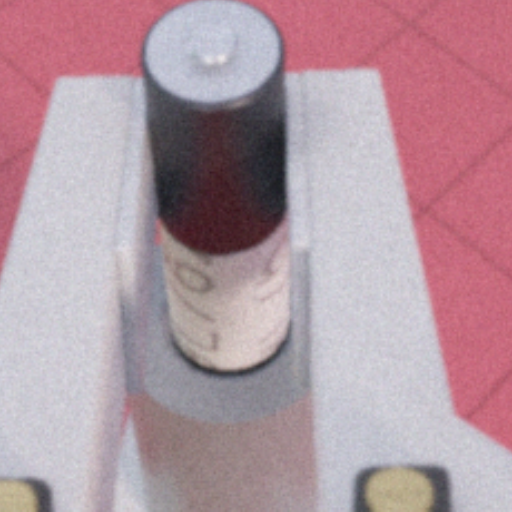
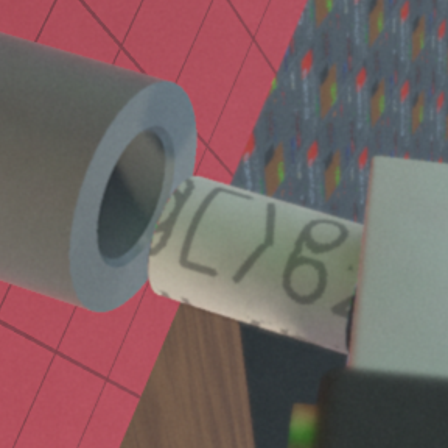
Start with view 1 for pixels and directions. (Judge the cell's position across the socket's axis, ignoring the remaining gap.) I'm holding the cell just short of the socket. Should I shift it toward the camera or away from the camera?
I should shift it away from the camera.
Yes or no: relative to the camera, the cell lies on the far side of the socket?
No
